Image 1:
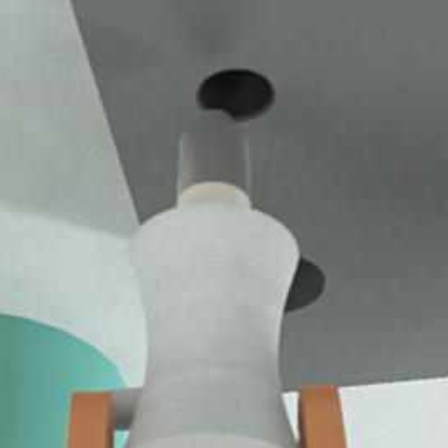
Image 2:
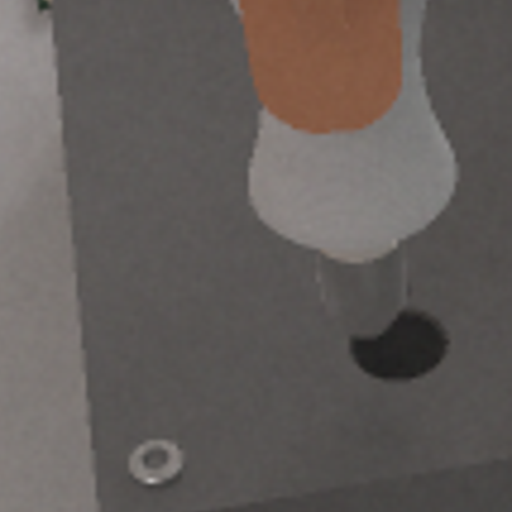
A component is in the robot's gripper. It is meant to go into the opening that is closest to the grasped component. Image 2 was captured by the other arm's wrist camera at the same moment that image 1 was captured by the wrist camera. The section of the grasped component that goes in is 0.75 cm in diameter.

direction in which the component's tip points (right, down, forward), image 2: [0.05, 0.60, 0.80]
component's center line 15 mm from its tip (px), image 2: [354, 197]
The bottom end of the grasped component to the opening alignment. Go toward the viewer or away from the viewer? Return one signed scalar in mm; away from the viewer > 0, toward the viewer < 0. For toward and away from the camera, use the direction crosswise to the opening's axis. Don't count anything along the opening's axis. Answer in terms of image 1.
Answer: 2.5
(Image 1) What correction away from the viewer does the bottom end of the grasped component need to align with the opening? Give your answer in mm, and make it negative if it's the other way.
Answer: 2.5
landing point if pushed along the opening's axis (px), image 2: [372, 366]
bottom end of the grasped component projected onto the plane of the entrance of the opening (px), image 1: [212, 82]
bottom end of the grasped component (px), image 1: [214, 121]
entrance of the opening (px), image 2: [398, 343]
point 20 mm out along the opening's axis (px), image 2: [384, 177]
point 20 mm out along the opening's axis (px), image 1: [244, 241]
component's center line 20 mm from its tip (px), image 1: [213, 277]
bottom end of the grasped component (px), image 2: [367, 321]
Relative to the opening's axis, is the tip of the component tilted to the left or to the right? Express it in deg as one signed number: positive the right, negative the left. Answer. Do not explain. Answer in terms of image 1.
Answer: 2.1
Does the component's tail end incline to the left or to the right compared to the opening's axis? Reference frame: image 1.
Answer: left
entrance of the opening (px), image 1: [235, 96]
